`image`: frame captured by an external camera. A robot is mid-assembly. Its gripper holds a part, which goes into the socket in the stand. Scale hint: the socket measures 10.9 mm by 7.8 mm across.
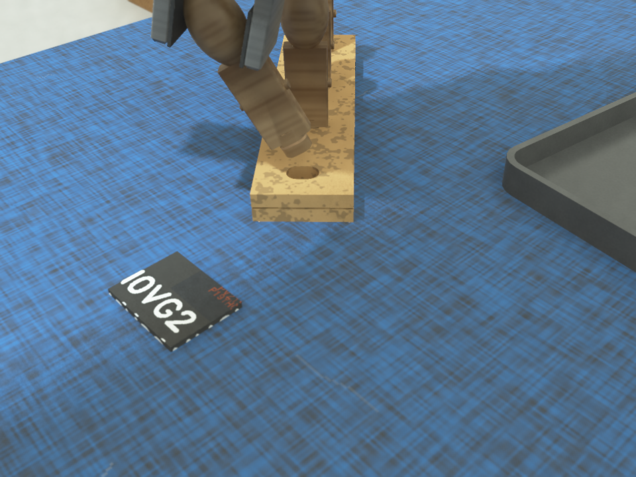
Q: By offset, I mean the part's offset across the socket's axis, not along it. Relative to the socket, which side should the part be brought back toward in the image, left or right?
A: Right
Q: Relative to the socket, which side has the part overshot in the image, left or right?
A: Left
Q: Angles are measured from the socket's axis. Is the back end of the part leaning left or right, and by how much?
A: Left, 27.8°
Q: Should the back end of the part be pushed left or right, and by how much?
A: Right, 27.8°
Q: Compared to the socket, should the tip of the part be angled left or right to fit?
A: Left.
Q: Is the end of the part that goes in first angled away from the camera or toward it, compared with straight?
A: toward
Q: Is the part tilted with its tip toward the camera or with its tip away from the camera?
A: It's tilted 3.7° with its tip toward the camera.
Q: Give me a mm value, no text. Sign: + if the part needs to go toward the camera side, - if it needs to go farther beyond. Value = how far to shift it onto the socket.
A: 1.2
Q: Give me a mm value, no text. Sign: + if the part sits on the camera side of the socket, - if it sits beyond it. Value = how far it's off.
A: -1.2
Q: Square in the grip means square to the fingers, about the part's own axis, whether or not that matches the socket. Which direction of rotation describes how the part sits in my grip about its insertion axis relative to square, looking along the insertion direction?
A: Counterclockwise
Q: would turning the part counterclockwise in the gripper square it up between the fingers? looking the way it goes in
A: no
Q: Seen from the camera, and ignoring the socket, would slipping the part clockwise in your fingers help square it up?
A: Yes
